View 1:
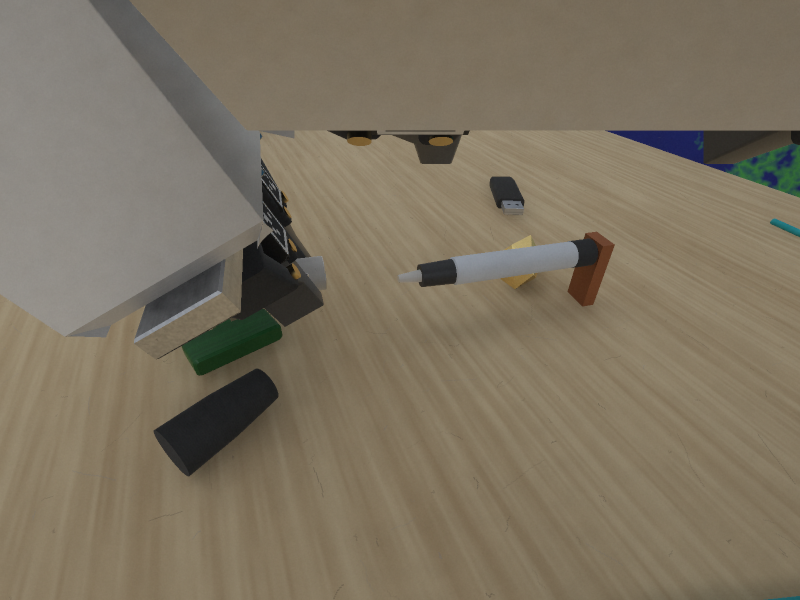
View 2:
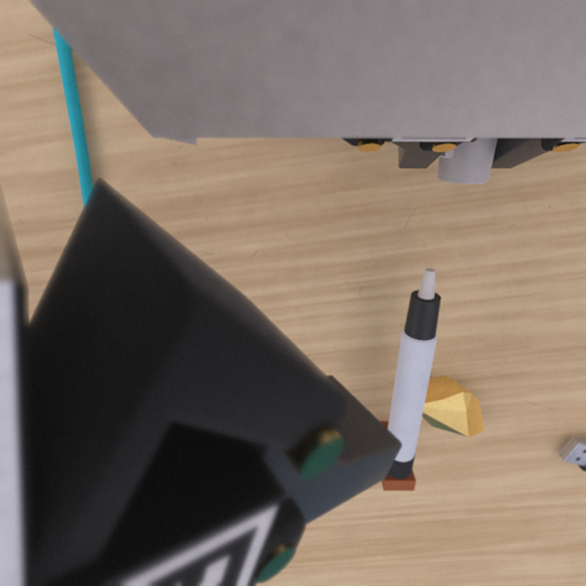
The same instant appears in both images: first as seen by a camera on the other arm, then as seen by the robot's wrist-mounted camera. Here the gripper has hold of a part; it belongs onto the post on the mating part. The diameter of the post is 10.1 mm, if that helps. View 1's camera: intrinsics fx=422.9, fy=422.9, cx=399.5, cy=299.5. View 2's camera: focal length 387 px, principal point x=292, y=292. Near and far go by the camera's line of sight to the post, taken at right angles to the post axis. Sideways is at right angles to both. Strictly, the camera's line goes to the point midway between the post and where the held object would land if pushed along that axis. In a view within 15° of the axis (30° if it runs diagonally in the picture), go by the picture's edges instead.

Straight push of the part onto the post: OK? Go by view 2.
No. Shift the part 4.0 mm left and 5.0 mm farther from the camera. Then push it straight on.
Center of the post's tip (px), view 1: x=398, y=278
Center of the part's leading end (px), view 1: x=324, y=272
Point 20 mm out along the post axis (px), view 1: x=347, y=286
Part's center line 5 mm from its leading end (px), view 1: x=310, y=274
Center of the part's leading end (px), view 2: x=461, y=179
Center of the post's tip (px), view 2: x=430, y=269
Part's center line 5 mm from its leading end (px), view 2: x=465, y=159
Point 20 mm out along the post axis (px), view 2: x=441, y=204
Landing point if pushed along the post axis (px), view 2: x=443, y=278
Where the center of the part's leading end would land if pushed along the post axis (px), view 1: x=397, y=263
